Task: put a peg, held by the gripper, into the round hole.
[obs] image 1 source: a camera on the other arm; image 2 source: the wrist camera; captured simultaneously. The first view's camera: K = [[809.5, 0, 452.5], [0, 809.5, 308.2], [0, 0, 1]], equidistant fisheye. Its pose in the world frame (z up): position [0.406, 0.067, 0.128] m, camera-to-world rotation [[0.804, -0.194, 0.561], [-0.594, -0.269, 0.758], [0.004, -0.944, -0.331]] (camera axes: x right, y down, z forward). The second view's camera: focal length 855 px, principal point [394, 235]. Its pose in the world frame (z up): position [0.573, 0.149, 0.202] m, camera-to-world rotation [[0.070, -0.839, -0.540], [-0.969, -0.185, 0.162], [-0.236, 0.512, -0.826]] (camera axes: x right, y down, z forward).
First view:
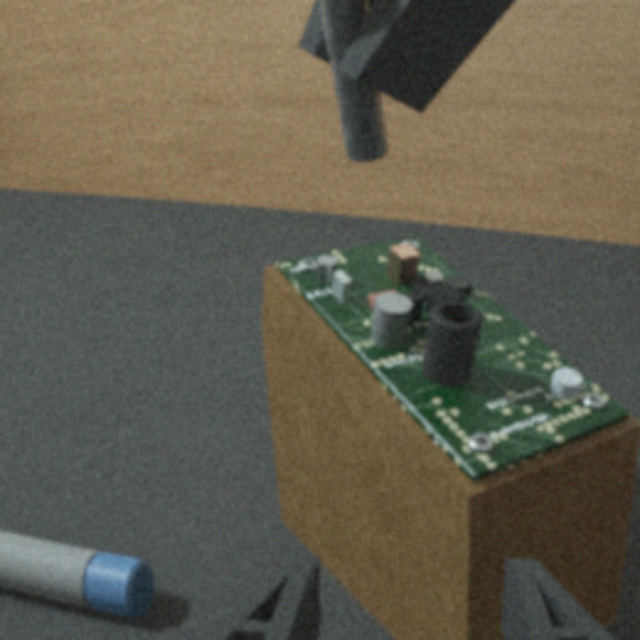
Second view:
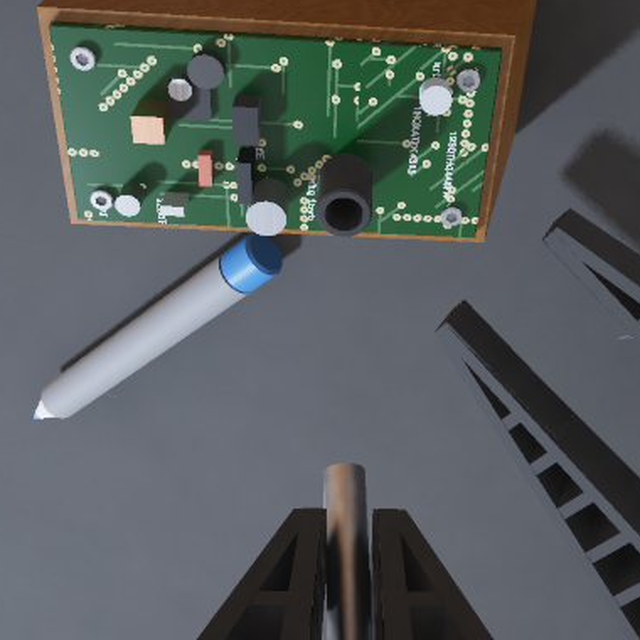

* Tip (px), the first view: [367, 150]
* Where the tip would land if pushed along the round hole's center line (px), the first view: [345, 348]
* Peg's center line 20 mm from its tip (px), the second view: [349, 603]
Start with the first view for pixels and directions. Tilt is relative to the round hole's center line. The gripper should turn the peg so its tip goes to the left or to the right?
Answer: So the tip goes to the left.
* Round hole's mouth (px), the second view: [343, 214]
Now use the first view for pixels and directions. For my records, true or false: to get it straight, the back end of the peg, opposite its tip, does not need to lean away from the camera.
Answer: False
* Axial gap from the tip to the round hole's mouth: 36.4 mm
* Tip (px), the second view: [344, 471]
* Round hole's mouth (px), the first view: [457, 313]
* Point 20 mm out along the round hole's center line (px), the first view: [475, 219]
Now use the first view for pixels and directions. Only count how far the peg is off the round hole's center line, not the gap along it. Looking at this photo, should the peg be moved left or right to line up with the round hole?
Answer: It should be moved right.
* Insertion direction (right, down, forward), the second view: [-0.02, -0.54, 0.84]
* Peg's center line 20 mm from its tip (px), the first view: [348, 31]
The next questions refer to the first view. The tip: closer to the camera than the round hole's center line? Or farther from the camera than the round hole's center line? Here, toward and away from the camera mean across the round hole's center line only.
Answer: Closer
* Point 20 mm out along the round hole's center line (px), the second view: [340, 280]
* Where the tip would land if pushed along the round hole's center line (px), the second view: [349, 327]
